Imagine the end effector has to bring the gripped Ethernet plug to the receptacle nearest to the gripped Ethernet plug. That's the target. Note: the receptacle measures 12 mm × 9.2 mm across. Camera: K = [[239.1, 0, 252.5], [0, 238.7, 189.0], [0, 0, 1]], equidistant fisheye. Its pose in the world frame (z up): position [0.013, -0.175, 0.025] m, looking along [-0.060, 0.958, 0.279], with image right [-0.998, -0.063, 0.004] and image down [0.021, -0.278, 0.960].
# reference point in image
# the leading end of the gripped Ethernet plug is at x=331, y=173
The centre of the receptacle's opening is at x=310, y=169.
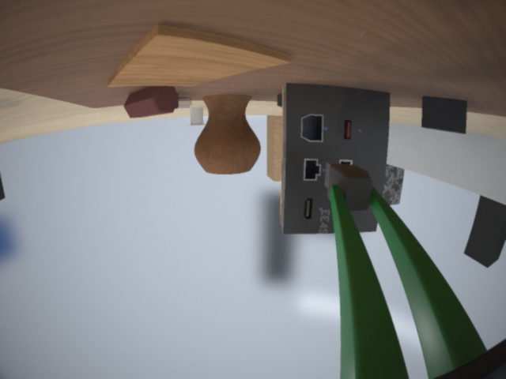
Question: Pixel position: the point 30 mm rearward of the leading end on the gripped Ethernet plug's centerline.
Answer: x=354, y=191
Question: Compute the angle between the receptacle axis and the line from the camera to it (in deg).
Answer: 16°
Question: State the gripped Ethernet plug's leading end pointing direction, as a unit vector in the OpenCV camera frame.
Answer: [0.01, -0.28, 0.96]
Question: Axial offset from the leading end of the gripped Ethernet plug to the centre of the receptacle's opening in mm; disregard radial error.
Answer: 33 mm
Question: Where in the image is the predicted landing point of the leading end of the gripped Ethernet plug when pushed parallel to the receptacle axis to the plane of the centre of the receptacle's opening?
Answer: x=316, y=162
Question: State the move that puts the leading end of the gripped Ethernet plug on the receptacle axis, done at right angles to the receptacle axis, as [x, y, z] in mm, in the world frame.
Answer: [3.7, 0.4, 4.8]
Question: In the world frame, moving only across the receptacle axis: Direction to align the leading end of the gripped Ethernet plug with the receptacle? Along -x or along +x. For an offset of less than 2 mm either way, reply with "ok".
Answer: +x
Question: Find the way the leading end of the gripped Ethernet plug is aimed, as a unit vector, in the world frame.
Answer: [-0.08, 1.00, 0.00]
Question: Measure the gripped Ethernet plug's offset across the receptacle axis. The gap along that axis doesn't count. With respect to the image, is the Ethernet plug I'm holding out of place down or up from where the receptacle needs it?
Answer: up
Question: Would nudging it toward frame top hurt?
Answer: Yes
